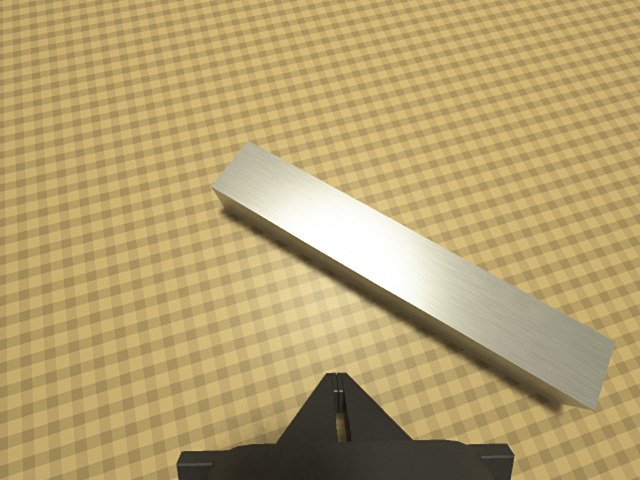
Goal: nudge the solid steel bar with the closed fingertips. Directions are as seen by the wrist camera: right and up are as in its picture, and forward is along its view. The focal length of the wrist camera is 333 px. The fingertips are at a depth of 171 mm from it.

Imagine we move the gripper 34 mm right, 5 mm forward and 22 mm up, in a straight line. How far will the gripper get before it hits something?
All the way
